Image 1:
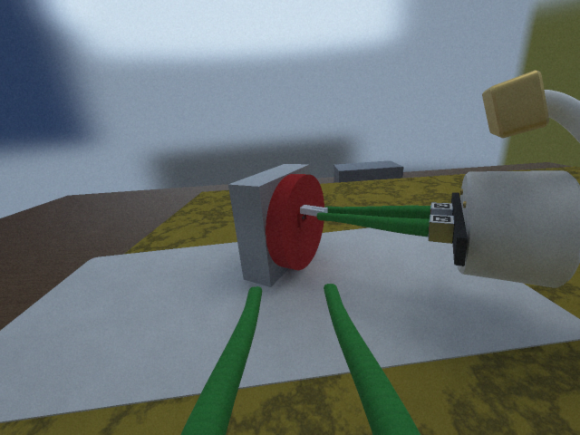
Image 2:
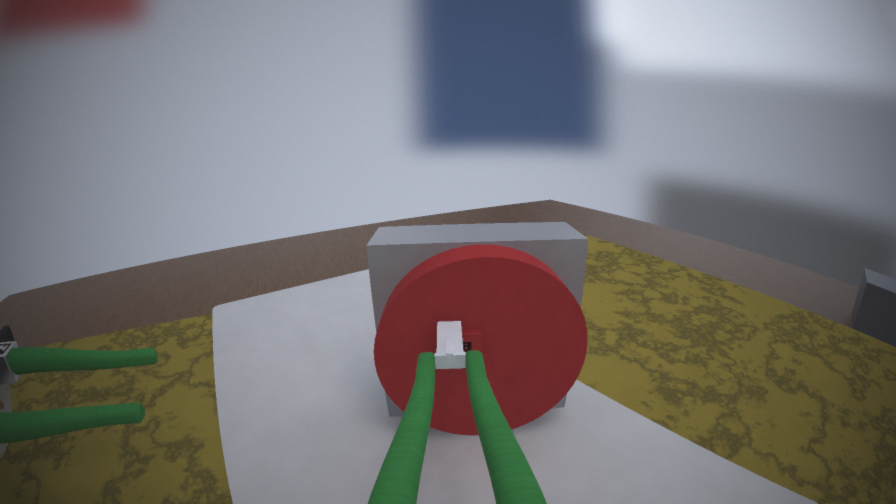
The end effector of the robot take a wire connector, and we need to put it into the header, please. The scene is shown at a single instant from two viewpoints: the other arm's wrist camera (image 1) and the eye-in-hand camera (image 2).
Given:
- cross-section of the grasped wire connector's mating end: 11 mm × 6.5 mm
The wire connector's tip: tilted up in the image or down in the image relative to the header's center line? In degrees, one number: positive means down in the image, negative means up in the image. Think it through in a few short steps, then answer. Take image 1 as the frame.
Tip at [301, 208]
20 mm back along its center line: [318, 211]
If it were straight, that would be at [318, 210]
The difference has a component of 0.9 px down in the image
At about 0.95 px/mm, that's 0.9 / 0.95 = 0.9 mm
Its rear end leans asin(0.9 / 20) = 3° that way, so its tip points up in the image
=> -3
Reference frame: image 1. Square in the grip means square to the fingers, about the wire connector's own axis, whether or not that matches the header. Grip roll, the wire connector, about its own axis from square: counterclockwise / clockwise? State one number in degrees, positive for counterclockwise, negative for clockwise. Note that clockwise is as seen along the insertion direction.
0
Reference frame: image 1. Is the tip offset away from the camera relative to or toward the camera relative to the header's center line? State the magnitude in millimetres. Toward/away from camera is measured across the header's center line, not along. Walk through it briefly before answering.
Image 1: tip at [301, 208], header at [304, 218]
Image 2: tip at [449, 326], header at [460, 348]
Let g be the gap along the axis, d the offset away from image 1's camera, and s the offset downward in image 1
s ≈ -9.6 mm
In image 1 it looks -3.8 mm out along the axis: 0.91 g + 0.42 d + 0.01 s = -3.8
In image 2 it looks -4.3 mm across the axis (right is positive): 0.9 d - 0.44 s = -4.3
Solving: g = 0.3 mm, d = -9.5 mm
=> Toward, 9.5 mm
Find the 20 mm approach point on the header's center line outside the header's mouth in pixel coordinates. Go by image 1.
[320, 220]
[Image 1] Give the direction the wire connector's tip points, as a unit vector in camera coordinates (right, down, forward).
[-0.88, -0.15, 0.46]
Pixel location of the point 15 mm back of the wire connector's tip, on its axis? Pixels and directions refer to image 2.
[449, 345]
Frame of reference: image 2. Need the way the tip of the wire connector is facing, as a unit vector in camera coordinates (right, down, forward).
[-0.01, -0.35, 0.94]
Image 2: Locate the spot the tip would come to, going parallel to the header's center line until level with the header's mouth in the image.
[449, 326]
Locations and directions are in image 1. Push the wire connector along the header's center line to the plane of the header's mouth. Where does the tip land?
[301, 208]
